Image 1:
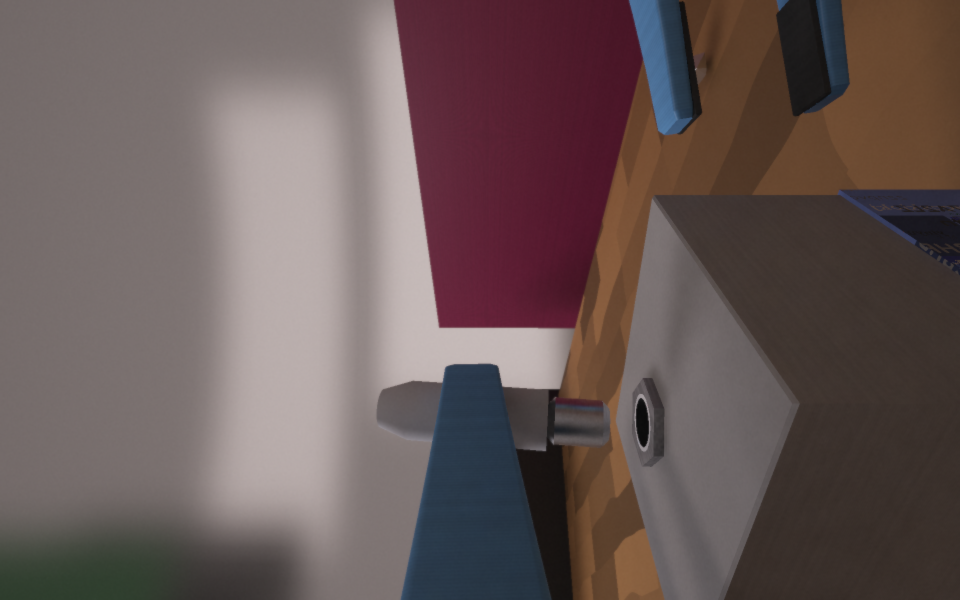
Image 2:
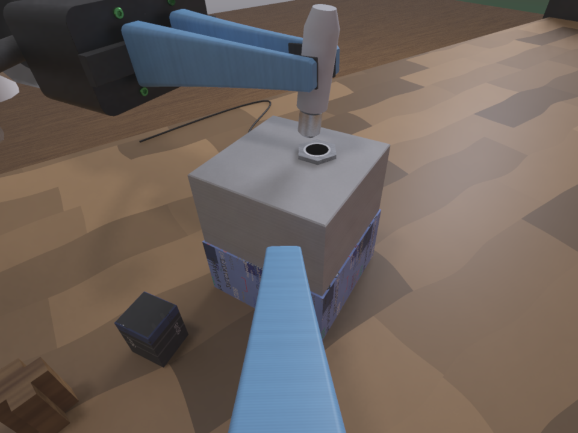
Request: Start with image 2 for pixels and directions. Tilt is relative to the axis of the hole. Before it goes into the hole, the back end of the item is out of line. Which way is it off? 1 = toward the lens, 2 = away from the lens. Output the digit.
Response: 1
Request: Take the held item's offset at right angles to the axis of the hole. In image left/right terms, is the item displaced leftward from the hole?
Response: Yes
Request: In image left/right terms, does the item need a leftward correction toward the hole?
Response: No
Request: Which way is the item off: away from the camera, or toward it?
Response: toward
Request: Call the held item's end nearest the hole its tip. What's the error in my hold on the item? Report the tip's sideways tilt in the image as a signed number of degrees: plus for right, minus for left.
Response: -6°
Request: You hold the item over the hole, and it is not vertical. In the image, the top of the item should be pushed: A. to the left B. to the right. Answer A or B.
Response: A
